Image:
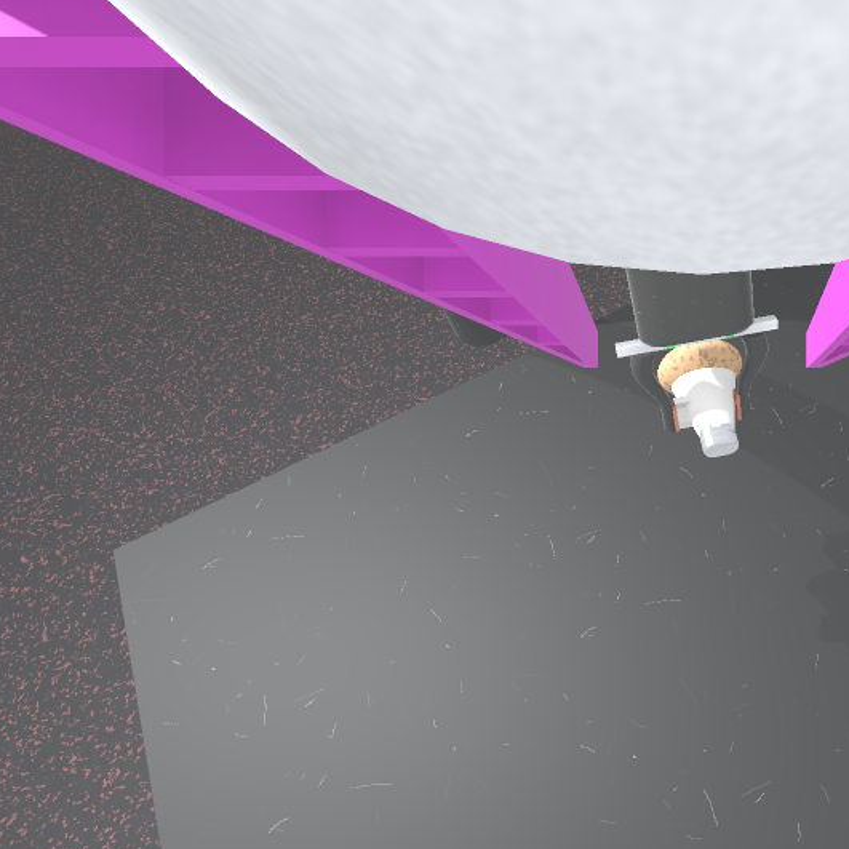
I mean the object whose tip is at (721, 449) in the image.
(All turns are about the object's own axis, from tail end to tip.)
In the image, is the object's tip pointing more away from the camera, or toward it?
toward
